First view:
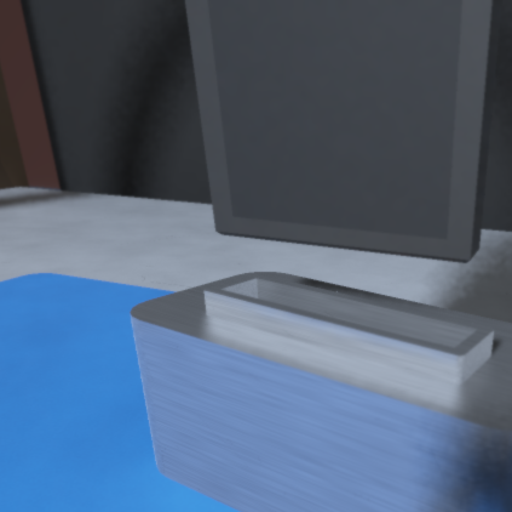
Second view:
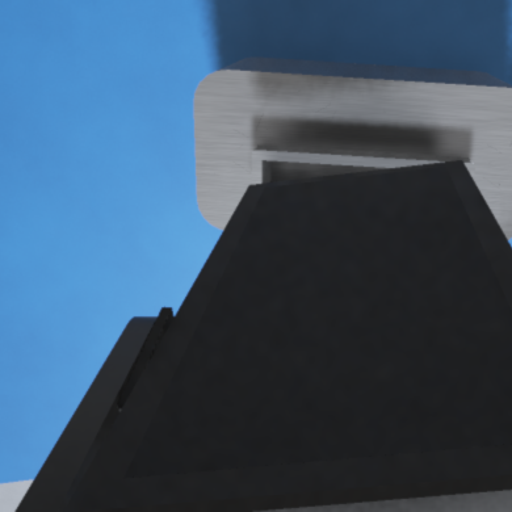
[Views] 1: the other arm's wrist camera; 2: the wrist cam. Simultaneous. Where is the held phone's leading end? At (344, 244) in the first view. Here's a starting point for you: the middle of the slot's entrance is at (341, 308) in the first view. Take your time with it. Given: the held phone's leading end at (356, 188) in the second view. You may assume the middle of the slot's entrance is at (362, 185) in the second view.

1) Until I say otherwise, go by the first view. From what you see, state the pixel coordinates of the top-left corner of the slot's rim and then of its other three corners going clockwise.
(220, 289), (256, 278), (477, 329), (454, 348)
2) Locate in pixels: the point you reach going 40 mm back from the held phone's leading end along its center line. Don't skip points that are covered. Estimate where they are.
(339, 51)
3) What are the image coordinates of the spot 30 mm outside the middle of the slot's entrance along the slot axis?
(341, 178)
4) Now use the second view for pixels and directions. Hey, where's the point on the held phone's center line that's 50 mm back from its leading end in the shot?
(354, 271)
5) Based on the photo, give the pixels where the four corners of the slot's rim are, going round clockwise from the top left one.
(261, 160), (464, 172), (459, 210), (261, 198)
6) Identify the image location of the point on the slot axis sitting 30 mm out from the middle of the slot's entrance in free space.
(362, 220)
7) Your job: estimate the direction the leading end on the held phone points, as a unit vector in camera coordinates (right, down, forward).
[0.01, -0.35, 0.94]
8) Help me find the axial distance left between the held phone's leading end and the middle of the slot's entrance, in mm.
15 mm
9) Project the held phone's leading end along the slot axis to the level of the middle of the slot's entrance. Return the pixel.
(356, 173)
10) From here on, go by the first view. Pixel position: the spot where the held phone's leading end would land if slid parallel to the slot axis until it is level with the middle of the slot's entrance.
(344, 302)
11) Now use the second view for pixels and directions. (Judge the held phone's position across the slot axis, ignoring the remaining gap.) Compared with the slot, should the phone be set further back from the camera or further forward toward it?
Further back
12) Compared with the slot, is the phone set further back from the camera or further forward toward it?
Further forward
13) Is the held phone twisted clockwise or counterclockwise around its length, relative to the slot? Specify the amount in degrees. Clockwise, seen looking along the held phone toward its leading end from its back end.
counterclockwise, 10.9 degrees
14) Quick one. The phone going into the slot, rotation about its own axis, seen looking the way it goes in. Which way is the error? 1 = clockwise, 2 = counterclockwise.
2
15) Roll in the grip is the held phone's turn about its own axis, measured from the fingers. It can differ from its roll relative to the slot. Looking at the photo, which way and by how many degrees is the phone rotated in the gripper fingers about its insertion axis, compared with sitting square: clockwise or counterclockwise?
counterclockwise, 8.3°
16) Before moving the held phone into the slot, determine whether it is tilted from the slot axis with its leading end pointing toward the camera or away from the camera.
toward
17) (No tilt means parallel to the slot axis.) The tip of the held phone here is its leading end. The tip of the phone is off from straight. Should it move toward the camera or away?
away
